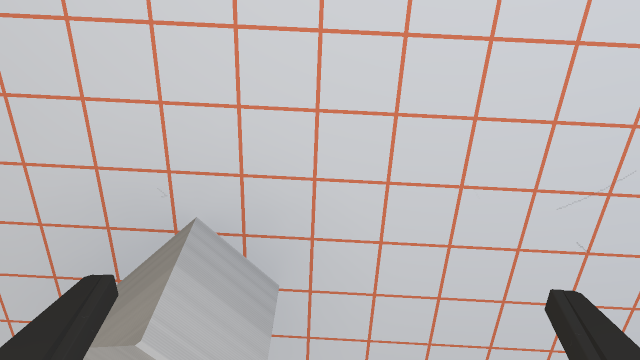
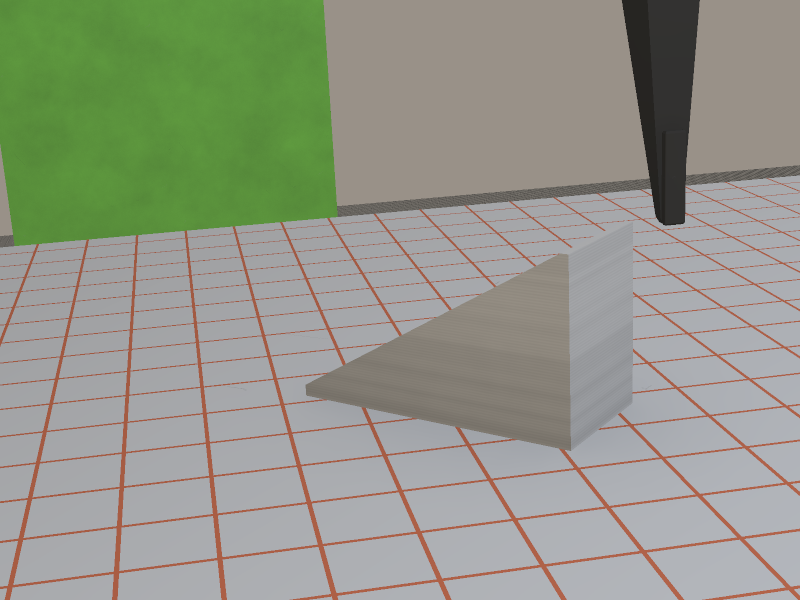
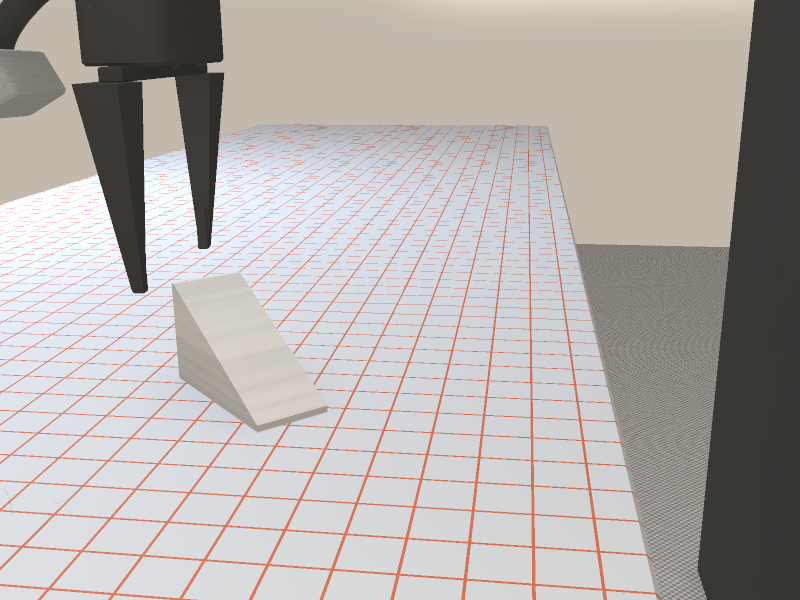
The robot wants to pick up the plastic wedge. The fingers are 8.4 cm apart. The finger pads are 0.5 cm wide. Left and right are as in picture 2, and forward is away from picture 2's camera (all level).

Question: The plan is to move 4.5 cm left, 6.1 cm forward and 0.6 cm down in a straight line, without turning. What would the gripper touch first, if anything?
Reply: The plastic wedge
